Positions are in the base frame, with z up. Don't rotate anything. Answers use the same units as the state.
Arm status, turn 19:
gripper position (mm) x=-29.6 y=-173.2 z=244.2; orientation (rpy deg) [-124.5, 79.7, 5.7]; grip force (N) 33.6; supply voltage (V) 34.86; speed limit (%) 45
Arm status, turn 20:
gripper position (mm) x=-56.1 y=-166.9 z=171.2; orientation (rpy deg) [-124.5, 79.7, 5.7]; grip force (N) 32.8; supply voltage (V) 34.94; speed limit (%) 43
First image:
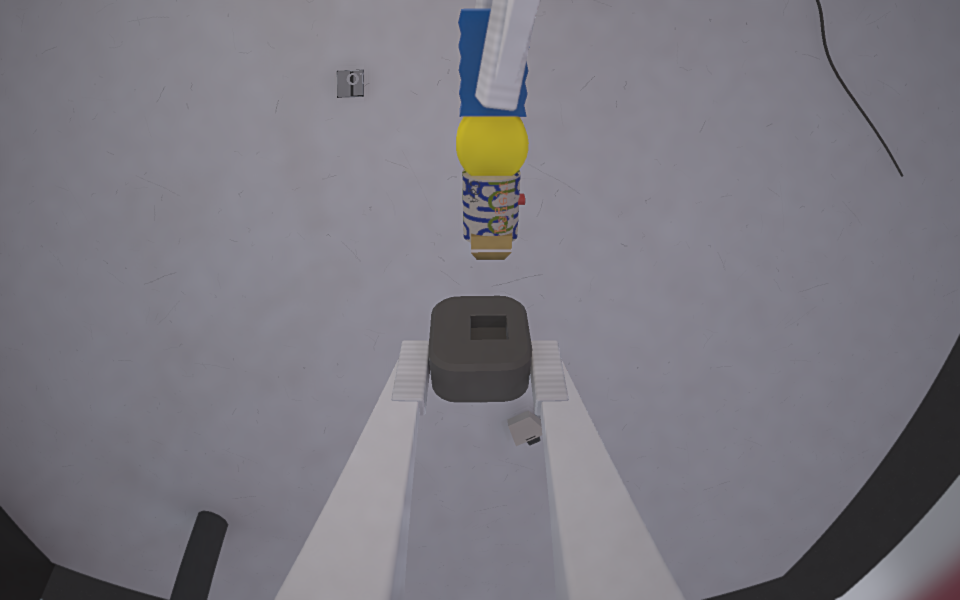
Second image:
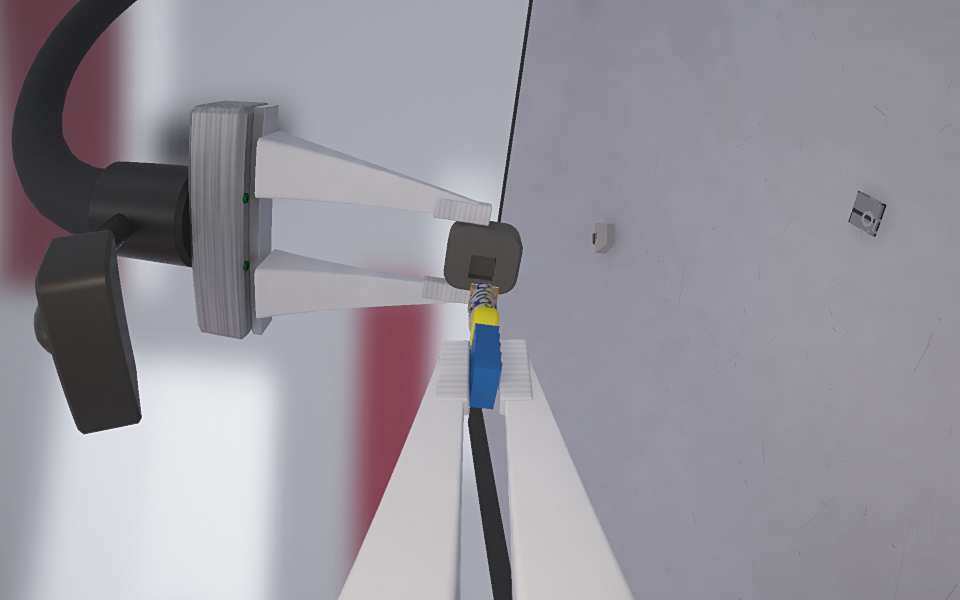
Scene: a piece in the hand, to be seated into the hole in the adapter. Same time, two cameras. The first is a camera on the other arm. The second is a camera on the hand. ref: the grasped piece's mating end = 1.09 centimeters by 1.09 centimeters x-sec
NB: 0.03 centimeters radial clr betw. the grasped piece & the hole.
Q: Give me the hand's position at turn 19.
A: x=-29.6 y=-173.2 z=244.2
